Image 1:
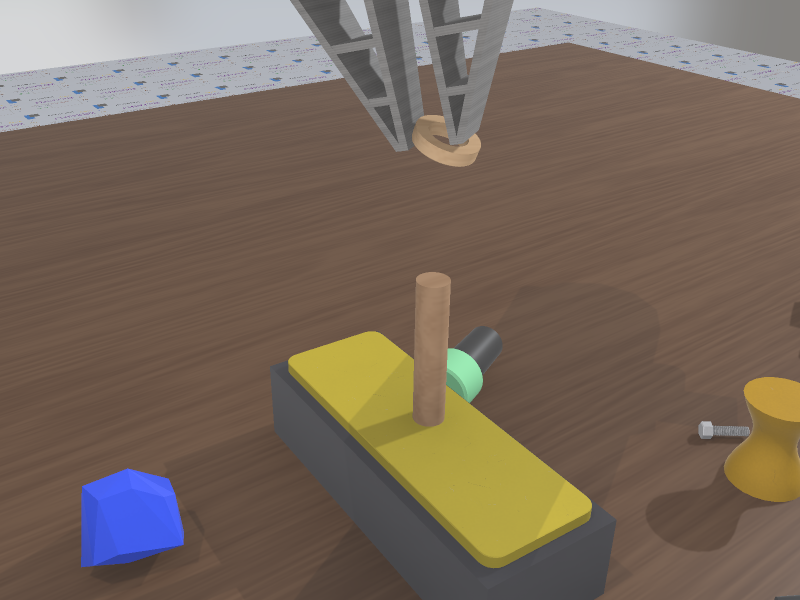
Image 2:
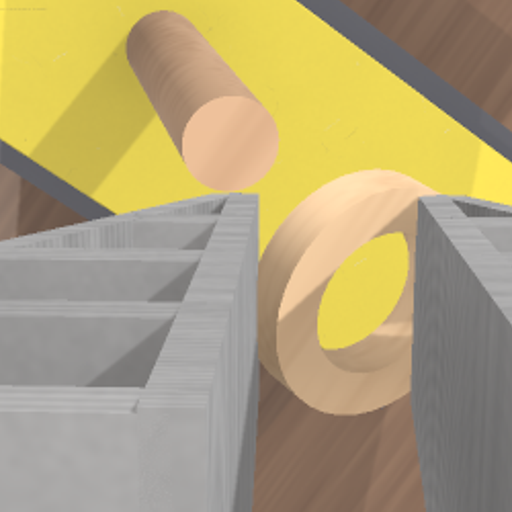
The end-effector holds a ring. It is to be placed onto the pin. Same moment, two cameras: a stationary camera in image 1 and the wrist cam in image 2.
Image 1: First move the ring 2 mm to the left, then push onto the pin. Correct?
No. Tilt the ring's rear end 17.9 deg to the left and 11.2 deg further from the camera, pivoting on its leading end. Then make that move, and slide it straight on.
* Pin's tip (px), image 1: [433, 279]
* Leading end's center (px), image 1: [443, 147]
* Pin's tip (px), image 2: [230, 144]
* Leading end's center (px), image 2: [348, 282]
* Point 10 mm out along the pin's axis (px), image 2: [248, 169]
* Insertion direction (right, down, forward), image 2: [-0.18, -0.32, 0.93]
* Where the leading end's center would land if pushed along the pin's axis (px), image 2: [245, 142]
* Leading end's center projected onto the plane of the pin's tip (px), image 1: [438, 280]
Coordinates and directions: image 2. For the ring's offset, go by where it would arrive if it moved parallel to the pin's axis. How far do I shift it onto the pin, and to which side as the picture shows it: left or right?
2 mm to the left
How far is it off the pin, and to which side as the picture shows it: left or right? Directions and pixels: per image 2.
2 mm to the right
